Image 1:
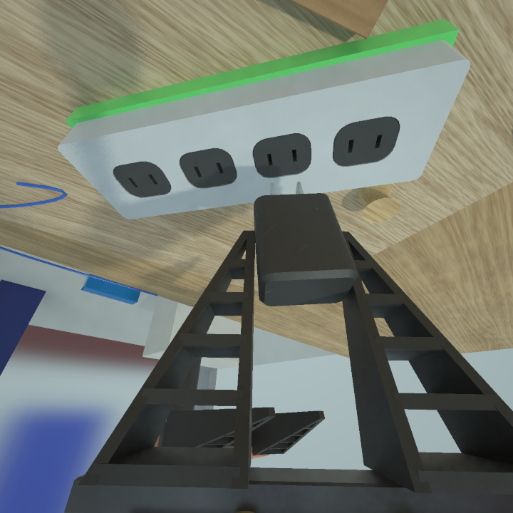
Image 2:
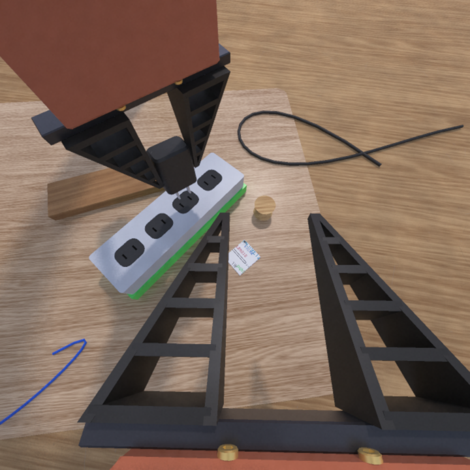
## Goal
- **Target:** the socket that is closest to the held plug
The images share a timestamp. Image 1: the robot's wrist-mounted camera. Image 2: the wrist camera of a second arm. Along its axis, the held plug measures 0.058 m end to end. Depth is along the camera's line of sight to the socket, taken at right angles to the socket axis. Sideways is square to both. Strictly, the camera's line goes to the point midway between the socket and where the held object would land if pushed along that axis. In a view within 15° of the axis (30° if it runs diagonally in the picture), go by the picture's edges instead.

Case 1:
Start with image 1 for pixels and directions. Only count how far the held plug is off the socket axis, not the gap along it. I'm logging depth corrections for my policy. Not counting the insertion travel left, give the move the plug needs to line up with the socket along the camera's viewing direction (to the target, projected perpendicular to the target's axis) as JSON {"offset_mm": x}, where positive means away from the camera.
{"offset_mm": -3.4}
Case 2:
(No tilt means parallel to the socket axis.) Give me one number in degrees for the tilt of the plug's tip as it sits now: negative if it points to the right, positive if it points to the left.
+5°
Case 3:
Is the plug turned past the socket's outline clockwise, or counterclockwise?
clockwise
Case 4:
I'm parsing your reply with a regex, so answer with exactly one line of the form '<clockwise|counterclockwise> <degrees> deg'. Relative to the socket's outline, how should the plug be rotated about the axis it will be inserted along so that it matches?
counterclockwise 11 deg
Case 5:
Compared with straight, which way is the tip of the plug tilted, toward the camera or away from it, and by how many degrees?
Away from the camera, 5°
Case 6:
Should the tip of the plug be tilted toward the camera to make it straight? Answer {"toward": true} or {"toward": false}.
{"toward": true}
